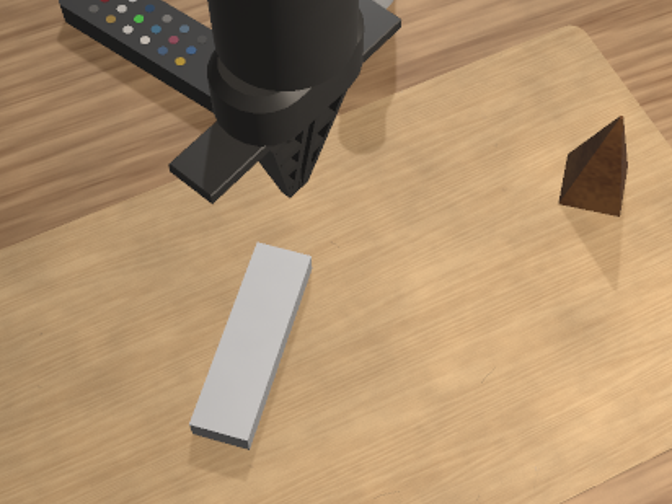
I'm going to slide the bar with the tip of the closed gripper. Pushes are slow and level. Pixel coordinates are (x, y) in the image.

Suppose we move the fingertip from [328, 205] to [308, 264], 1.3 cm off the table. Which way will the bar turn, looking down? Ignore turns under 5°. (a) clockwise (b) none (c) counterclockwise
b
